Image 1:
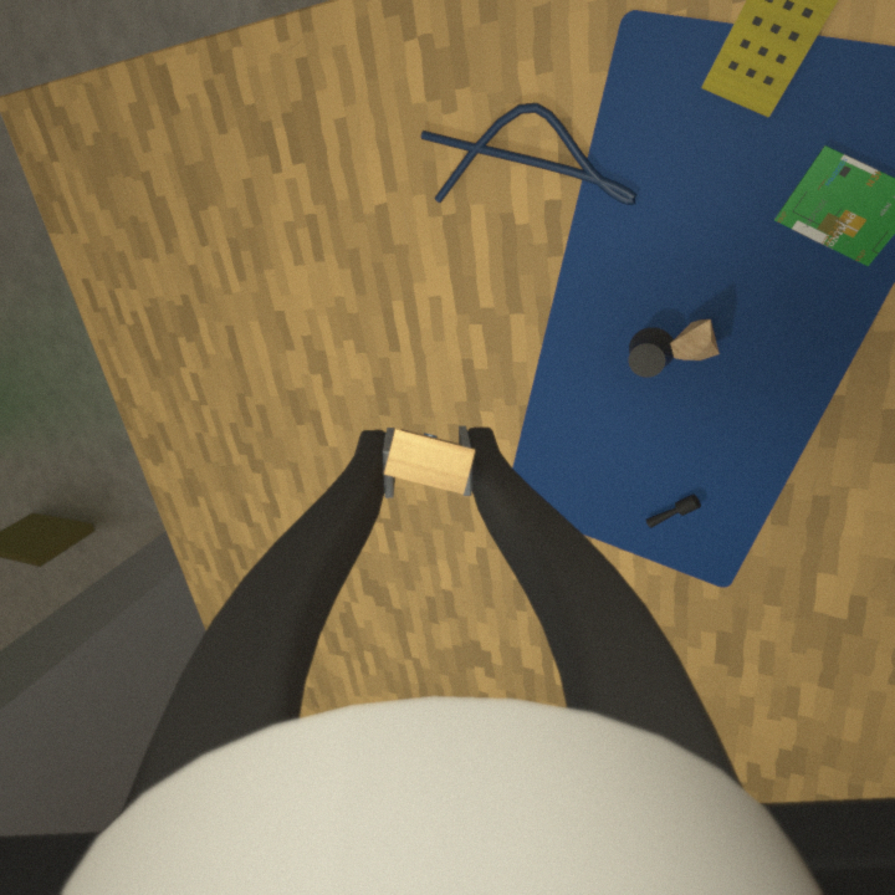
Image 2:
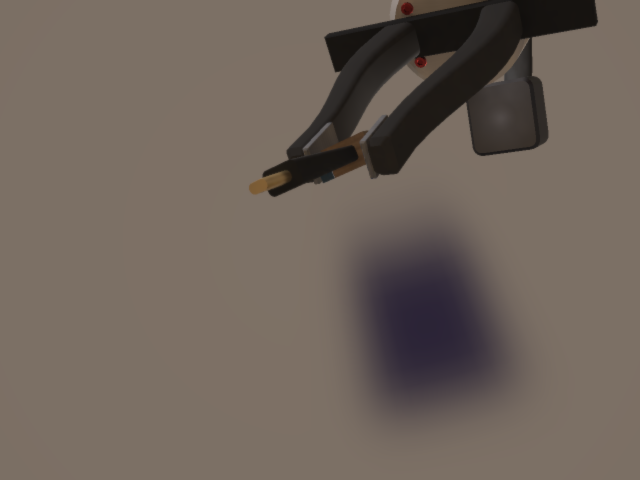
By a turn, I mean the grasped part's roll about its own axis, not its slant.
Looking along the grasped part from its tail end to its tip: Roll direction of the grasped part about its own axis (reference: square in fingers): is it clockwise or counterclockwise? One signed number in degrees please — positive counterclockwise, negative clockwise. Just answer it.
-15.9

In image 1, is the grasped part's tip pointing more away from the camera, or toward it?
Away

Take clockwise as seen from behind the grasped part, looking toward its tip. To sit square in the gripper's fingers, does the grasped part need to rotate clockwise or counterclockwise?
Counterclockwise

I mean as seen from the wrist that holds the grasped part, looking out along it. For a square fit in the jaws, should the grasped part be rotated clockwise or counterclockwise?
Counterclockwise
